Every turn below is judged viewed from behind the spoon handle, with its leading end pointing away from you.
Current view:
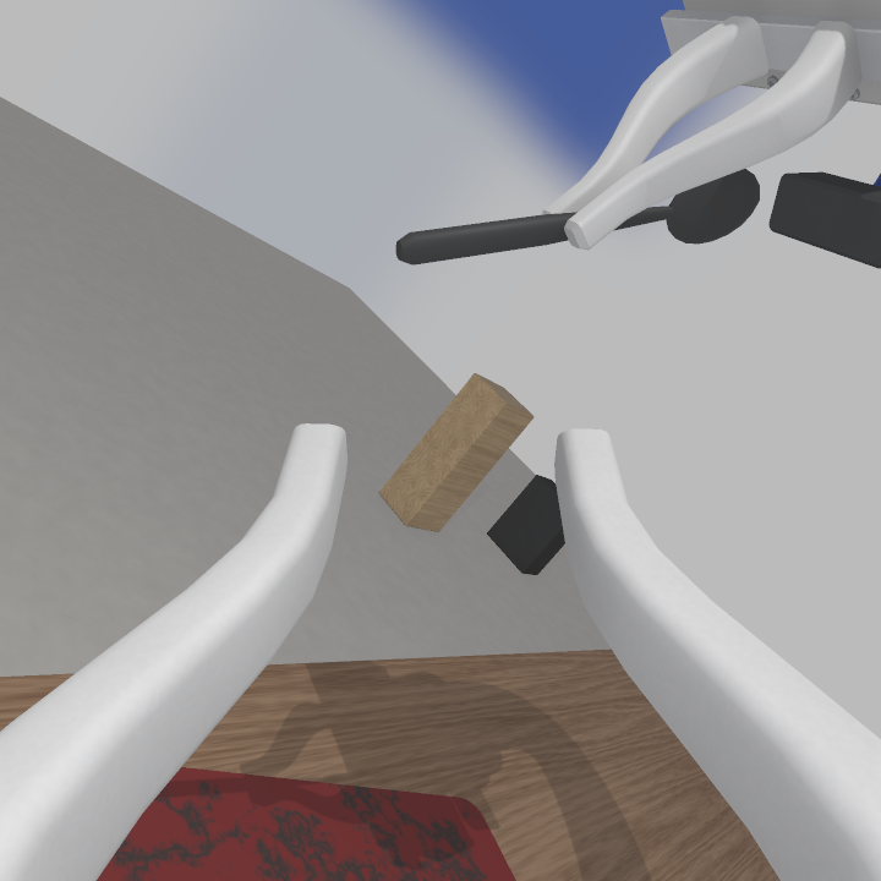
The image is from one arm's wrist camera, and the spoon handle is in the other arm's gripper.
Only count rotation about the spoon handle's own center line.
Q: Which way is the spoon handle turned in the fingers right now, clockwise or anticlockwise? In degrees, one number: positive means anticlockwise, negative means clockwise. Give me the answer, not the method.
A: 9
